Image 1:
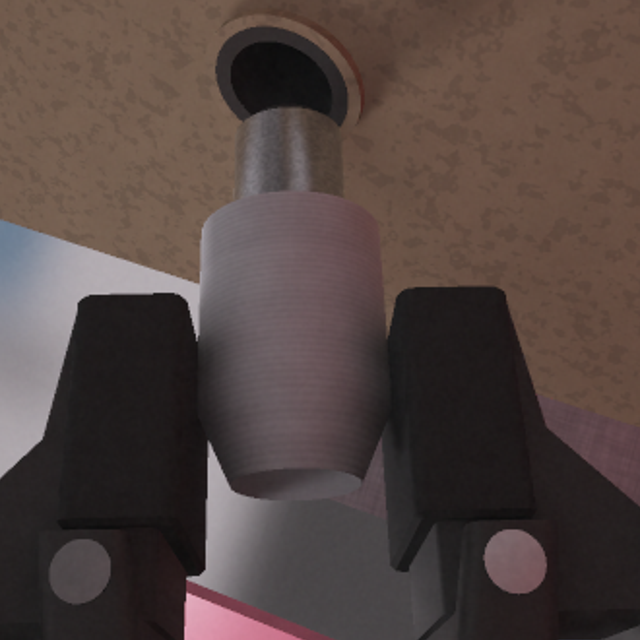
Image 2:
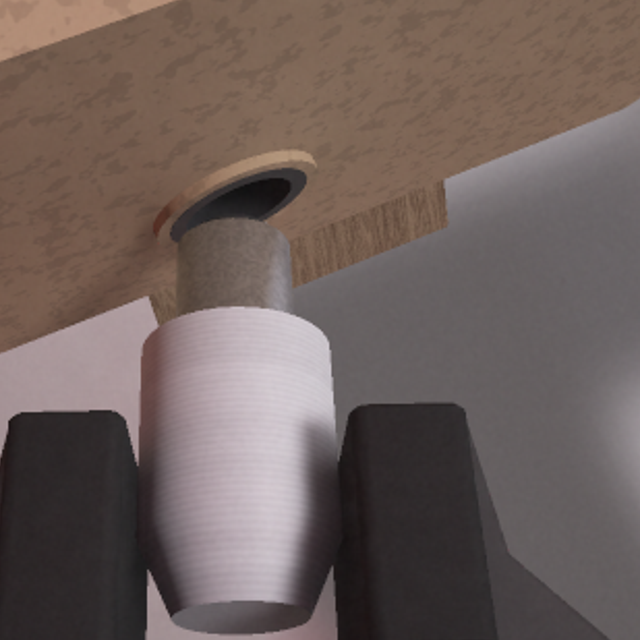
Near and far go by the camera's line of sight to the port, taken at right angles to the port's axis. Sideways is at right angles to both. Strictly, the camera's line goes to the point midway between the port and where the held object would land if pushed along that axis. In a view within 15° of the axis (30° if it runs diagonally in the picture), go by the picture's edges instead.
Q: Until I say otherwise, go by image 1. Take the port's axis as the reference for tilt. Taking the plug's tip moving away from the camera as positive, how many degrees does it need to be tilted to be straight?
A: 6°
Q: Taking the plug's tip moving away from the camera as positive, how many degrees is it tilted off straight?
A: -6°
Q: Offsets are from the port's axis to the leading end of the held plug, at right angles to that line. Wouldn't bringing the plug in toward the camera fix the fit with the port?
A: Yes
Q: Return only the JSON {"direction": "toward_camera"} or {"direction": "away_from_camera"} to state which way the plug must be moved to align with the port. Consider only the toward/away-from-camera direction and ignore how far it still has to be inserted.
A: {"direction": "toward_camera"}
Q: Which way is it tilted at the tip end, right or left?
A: left
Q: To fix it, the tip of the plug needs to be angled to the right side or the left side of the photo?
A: It needs to be angled to the right side.
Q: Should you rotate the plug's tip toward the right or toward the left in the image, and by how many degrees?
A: Toward the right, 26°
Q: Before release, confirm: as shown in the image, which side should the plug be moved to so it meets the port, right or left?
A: Left
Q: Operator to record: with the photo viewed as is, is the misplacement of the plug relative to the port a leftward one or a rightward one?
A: Rightward
